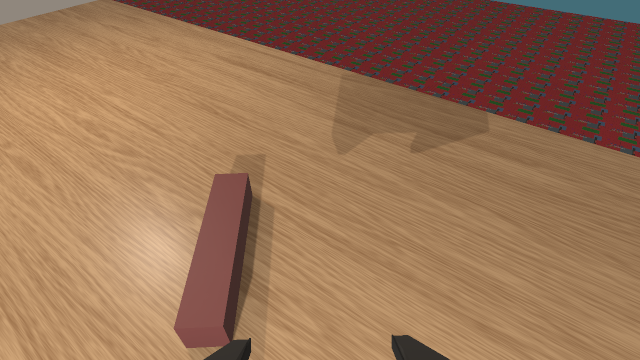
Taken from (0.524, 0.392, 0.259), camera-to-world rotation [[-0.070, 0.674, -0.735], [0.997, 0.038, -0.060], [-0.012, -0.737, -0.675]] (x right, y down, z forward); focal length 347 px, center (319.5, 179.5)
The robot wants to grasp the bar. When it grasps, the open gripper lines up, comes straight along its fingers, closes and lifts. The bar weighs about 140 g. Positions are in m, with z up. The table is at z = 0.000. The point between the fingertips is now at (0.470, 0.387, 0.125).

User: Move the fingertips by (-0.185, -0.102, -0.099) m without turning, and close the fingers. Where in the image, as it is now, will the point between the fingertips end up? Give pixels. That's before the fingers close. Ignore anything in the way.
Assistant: (231, 186)

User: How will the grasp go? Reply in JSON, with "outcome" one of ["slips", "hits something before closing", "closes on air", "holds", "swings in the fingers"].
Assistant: {"outcome": "holds"}

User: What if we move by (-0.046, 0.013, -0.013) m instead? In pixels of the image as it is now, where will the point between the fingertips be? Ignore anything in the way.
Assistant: (353, 261)

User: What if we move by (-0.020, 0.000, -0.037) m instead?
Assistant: (324, 332)

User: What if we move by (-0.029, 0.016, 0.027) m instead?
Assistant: (366, 239)

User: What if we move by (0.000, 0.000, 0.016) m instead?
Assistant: (320, 323)

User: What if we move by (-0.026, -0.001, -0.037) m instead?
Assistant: (322, 321)

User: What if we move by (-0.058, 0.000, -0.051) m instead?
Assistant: (328, 280)

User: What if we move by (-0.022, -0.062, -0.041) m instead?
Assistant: (204, 324)
